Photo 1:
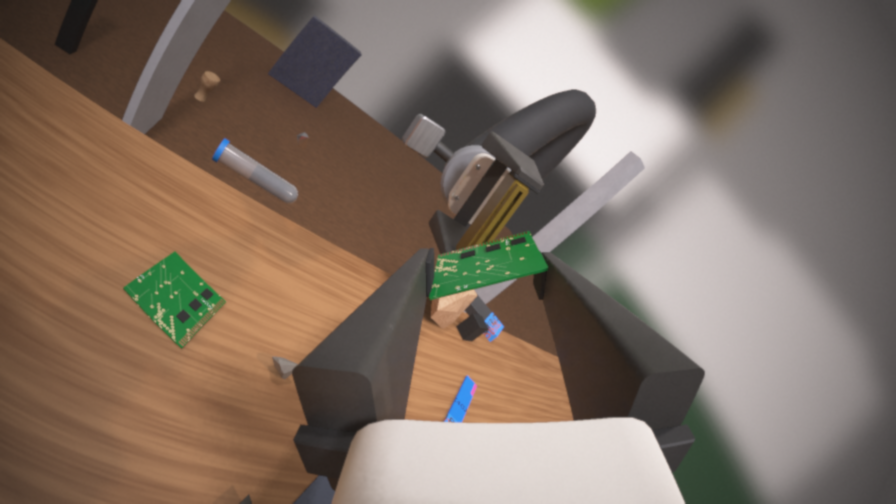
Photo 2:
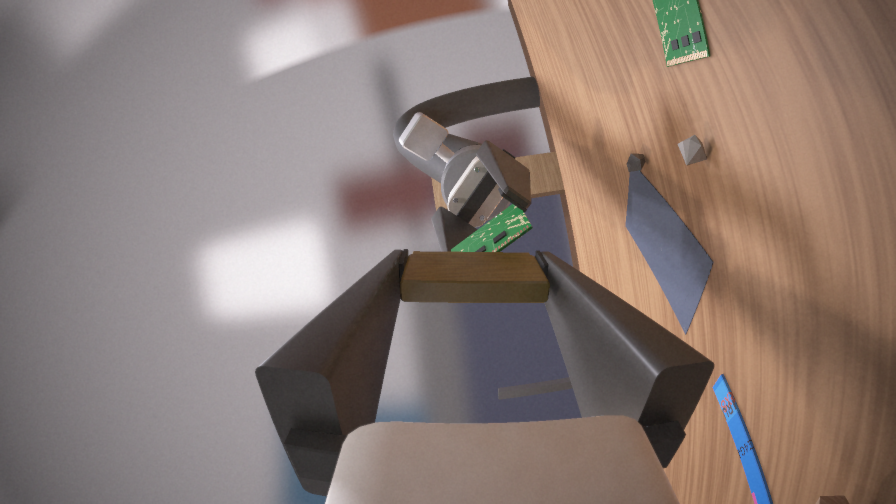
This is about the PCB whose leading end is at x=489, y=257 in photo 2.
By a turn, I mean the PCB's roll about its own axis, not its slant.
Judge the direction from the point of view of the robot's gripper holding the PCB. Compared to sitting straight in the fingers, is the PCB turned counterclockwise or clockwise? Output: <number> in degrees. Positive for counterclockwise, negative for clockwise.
17
